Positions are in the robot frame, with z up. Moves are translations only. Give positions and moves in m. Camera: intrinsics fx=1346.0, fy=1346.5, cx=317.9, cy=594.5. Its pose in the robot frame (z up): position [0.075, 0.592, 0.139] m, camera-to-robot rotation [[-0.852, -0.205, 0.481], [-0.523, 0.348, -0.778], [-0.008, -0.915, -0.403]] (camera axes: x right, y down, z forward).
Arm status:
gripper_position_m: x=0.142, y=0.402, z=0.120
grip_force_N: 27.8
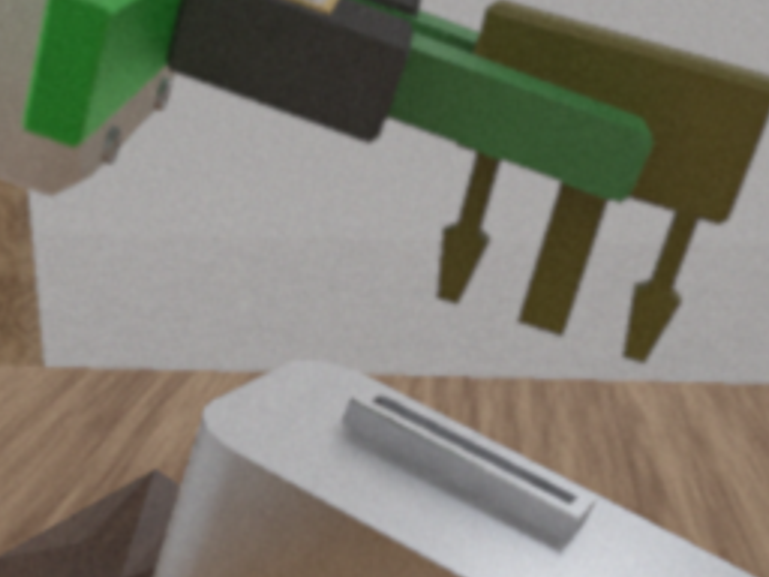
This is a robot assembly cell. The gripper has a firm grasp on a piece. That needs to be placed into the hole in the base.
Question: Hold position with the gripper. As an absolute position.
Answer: x=0.142, y=0.402, z=0.120
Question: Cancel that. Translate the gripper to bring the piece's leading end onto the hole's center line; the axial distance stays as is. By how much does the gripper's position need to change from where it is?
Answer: x=0.003, y=-0.002, z=0.001
